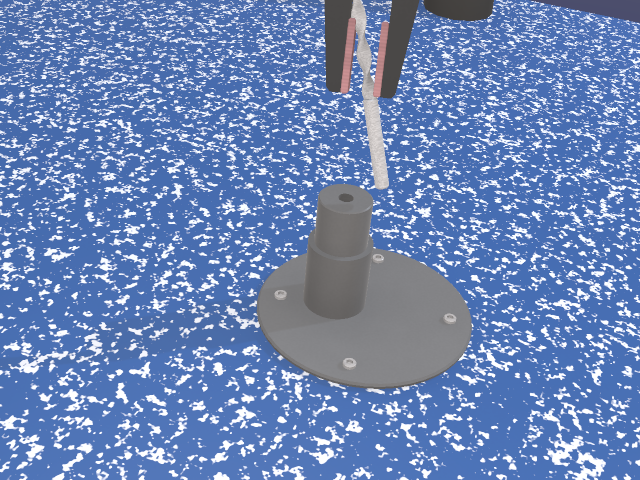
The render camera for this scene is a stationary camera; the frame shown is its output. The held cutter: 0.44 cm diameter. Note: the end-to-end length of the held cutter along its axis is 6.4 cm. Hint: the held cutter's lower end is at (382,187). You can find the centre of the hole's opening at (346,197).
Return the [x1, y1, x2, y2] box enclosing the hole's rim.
[338, 193, 353, 202]
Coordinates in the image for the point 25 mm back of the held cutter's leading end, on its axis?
(371,110)
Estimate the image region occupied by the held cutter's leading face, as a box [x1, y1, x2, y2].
[376, 185, 387, 189]
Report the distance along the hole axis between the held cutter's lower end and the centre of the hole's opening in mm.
6.1 mm
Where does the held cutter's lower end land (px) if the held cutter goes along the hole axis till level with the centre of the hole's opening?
(380,203)
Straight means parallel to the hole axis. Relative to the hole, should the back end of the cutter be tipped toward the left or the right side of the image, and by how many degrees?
Toward the right side, 15 degrees
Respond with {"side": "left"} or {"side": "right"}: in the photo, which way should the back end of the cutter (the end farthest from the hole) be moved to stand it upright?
{"side": "right"}
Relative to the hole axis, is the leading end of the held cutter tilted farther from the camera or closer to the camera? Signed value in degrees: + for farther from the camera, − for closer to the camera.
-9
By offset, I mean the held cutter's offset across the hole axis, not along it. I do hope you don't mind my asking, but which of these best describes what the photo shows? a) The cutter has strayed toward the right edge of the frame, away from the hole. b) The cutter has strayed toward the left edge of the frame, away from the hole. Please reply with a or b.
a
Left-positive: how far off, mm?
-11.0 mm
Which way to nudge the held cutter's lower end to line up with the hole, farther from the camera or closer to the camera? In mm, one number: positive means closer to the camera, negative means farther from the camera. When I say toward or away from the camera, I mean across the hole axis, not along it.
-0.9
